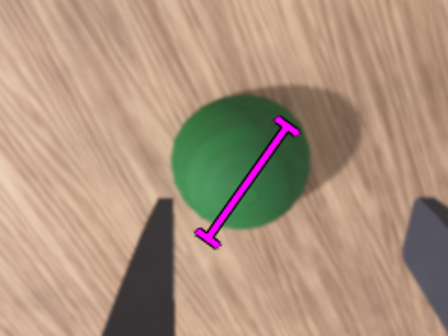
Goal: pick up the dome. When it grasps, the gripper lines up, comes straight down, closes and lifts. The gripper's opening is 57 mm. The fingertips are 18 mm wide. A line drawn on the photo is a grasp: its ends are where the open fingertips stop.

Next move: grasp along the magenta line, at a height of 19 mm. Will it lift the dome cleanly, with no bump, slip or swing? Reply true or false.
false
